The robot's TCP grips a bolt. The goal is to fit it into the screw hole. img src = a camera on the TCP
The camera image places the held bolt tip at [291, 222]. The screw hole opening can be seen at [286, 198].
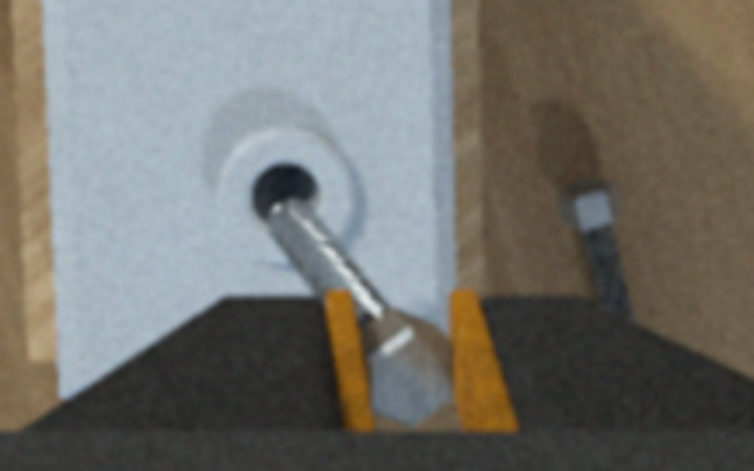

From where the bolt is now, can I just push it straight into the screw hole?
No. Tilt the bolt's rear end 14 degrees left and 4 degrees closer to the camera, pivoting on its tip. Move the bolt 2 mm farther from the camera. Then slide it straight in.
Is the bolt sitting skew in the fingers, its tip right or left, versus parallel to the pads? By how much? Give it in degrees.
left, 14 degrees
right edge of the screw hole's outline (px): [321, 195]
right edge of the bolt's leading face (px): [315, 217]
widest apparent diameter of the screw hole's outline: 71 px
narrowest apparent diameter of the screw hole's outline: 68 px
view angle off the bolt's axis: 27 degrees
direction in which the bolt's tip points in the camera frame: [-0.25, -0.17, 0.95]
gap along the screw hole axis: 9 mm
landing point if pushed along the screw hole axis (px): [286, 174]
